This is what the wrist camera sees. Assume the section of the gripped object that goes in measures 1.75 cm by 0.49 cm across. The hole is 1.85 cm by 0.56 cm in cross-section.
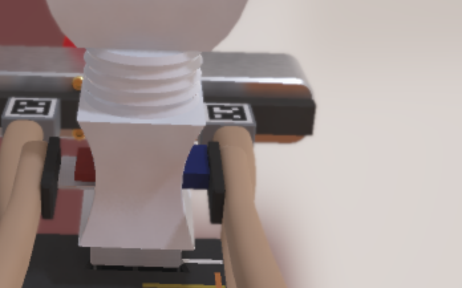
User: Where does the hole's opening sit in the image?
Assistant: (136, 258)

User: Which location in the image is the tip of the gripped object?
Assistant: (135, 258)

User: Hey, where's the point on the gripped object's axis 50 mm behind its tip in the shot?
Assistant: (144, 26)

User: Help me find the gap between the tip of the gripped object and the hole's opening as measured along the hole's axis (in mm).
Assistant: 0 mm

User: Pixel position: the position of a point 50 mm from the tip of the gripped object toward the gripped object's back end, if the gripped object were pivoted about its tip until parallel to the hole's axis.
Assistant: (142, 26)

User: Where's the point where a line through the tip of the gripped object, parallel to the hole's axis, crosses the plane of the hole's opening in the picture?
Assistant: (135, 258)

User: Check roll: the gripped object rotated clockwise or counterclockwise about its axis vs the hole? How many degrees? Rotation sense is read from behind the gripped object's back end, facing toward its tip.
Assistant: 0 degrees

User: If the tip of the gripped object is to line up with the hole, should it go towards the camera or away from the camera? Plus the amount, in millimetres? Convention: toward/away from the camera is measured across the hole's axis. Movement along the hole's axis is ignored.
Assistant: 0 mm

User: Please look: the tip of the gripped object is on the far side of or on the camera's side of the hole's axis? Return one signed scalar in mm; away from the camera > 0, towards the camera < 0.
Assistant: 0

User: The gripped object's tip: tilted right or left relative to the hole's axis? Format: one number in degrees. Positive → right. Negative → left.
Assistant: 0
